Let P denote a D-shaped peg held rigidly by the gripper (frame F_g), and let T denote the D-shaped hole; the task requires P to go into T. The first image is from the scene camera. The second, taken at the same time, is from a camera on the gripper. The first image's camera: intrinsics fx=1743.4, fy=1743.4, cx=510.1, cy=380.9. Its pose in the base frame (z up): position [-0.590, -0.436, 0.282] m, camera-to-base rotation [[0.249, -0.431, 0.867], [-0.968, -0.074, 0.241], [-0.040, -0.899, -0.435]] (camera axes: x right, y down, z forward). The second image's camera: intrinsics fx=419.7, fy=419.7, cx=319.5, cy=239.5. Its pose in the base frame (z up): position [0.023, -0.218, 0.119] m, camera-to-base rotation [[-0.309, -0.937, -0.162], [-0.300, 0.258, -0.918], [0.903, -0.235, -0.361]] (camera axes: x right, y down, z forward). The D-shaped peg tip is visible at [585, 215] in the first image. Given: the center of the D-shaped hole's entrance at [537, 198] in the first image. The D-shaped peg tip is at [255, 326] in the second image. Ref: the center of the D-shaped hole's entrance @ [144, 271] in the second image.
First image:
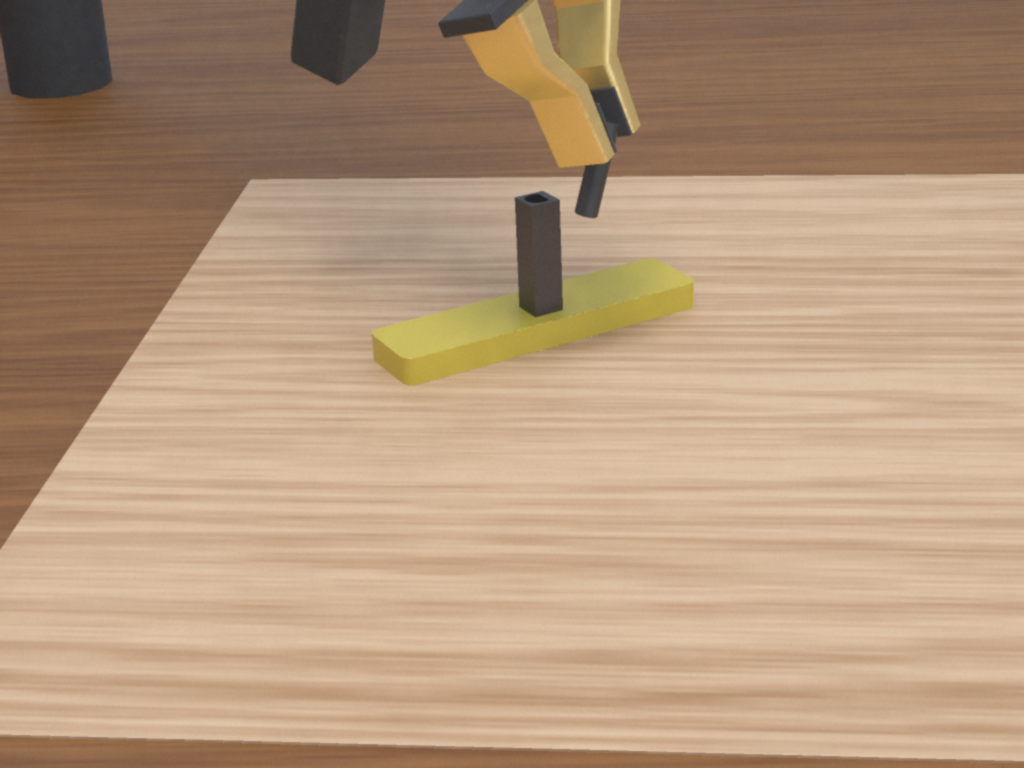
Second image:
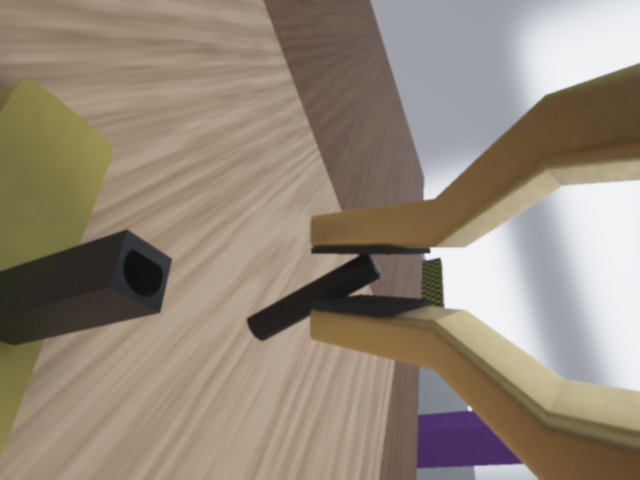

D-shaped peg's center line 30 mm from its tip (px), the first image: [605, 134]
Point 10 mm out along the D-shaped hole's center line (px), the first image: [536, 173]
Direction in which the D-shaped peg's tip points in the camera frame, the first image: [-0.22, 0.94, 0.27]
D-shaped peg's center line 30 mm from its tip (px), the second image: [357, 270]
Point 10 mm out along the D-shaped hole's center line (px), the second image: [184, 260]
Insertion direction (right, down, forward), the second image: [-0.90, 0.23, 0.36]
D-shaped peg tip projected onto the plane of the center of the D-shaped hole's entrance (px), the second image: [243, 328]
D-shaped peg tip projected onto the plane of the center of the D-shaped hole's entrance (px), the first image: [585, 224]
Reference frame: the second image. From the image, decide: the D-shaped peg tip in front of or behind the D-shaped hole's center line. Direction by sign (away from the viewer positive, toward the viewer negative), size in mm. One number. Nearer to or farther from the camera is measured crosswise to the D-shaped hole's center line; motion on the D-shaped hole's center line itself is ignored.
29.8
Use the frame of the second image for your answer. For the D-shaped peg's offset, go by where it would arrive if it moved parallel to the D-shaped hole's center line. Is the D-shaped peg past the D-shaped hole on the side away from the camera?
Yes
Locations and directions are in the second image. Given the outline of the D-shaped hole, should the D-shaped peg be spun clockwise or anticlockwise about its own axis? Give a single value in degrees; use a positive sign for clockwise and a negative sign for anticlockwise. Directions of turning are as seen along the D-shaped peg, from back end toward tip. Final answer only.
28
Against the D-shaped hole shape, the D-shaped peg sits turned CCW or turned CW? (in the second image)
CCW
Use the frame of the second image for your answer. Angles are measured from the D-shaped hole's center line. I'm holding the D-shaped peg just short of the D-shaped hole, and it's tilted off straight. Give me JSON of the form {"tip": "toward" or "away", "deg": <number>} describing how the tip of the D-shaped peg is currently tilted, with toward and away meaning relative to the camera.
{"tip": "toward", "deg": 8}
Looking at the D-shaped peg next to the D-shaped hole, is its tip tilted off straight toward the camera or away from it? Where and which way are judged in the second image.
Its tip is tilted off toward the camera.
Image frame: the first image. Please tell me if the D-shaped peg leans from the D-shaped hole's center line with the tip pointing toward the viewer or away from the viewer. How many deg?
Toward, 10 degrees
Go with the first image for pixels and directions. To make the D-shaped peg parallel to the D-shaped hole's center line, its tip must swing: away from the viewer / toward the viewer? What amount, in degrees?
Away, 10 degrees
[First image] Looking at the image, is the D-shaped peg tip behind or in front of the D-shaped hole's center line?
In front
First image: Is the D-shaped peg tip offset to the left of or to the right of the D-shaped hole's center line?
Right
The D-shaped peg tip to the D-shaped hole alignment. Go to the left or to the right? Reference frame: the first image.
Left
